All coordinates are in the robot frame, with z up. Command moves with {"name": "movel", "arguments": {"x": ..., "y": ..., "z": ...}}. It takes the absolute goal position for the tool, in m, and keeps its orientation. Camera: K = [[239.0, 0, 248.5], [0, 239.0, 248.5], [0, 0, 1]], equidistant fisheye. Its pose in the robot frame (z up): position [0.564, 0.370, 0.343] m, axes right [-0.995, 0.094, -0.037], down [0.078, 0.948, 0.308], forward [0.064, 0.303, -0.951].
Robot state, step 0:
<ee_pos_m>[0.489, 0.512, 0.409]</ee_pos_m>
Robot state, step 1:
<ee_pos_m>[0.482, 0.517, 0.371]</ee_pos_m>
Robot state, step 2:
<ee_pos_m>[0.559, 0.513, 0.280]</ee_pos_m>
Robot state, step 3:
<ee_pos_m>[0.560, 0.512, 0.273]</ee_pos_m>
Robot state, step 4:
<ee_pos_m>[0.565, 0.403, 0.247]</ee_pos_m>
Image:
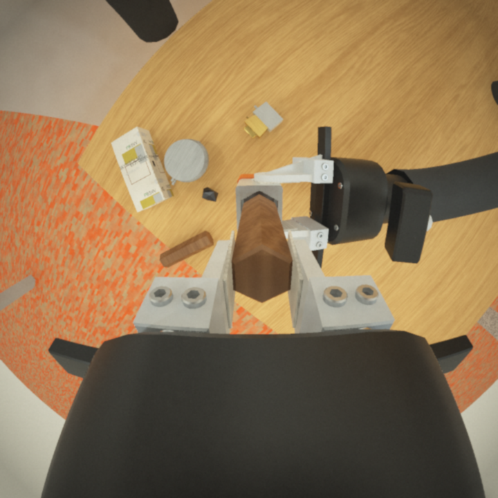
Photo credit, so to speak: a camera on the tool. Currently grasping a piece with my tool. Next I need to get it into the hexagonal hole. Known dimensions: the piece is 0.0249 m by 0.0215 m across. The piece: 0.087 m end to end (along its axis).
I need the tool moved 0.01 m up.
{"name": "movel", "arguments": {"x": 0.565, "y": 0.403, "z": 0.257}}
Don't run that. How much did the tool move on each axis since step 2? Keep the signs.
[0.006, -0.110, -0.033]
